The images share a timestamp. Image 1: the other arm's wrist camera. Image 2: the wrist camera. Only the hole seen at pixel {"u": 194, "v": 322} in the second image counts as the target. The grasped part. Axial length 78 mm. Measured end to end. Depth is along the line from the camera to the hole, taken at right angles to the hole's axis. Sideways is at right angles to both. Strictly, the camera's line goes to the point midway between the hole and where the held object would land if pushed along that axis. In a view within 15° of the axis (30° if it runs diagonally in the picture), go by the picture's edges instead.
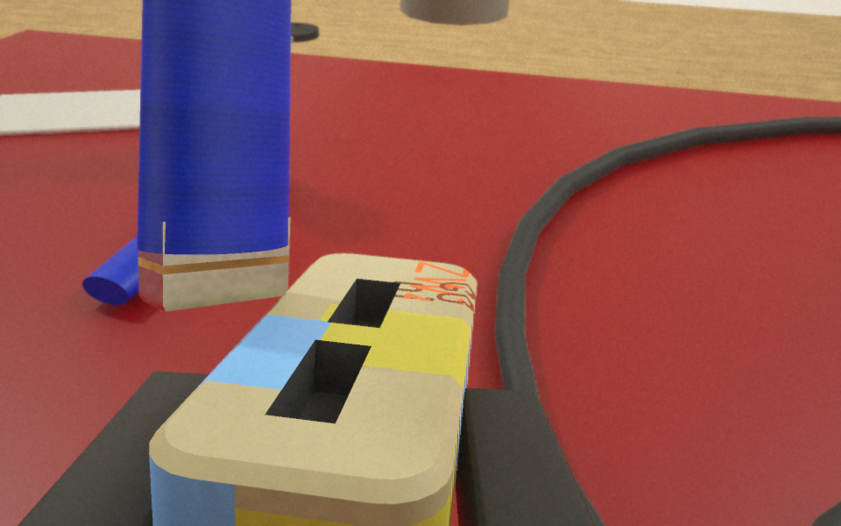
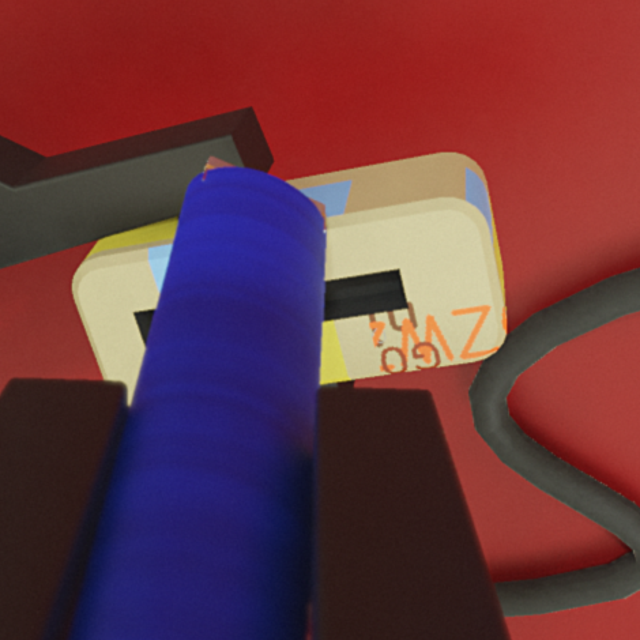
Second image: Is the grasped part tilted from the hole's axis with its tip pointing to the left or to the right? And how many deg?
left, 5°
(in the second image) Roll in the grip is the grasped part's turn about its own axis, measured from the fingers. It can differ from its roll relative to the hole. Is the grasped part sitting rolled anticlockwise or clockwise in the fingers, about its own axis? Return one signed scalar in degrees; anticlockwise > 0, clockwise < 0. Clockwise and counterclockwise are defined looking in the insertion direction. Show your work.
Across its tip, its midline runs from (204, 175) to (313, 221)
Square in the fingers, that would run from (200, 196) to (318, 200)
So it's rolled about 22° clockwise
Final answer: -22
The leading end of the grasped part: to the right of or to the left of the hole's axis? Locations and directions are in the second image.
right
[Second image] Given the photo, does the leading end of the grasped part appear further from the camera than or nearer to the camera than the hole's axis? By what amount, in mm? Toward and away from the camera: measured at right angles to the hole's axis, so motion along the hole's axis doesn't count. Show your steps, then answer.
The second image: tip at (259, 198), hole at (194, 322)
The first image: tip at (216, 298), hole at (324, 376)
Let g be the gap along the axis, d the offset away from the second image's camera, and s the offset to the right in the second image
s ≈ 0.9 mm
In the second image it looks -15.7 mm out along the axis: 0.53 g + 0.85 d - 0.01 s = -15.7
In the first image it looks 7.9 mm out along the axis: 0.89 g - 0.35 d + 0.28 s = 7.9
Solving: g = 1.1 mm, d = -19.1 mm
Final answer: nearer, 19.1 mm
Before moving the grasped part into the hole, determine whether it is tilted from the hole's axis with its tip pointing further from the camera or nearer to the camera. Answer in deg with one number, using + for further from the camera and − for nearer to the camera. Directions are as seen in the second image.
5
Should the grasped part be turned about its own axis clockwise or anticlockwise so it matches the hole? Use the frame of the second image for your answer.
anticlockwise
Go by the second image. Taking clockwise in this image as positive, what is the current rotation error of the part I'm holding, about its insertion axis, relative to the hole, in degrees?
+38°
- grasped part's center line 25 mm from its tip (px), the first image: (220, 47)
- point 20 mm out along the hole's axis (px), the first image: (331, 138)
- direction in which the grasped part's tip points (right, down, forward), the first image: [-0.07, 0.98, 0.17]
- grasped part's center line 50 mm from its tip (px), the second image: (223, 440)
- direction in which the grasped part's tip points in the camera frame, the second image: [-0.03, -0.38, 0.93]
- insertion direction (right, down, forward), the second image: [0.09, -0.42, 0.90]
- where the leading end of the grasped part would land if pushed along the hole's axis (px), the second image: (261, 195)
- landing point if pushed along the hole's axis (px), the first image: (216, 307)
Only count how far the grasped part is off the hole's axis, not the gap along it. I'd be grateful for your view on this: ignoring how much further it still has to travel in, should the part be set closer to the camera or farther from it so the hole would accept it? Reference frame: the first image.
closer
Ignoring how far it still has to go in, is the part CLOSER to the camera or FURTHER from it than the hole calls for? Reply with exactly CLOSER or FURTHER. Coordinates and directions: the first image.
FURTHER
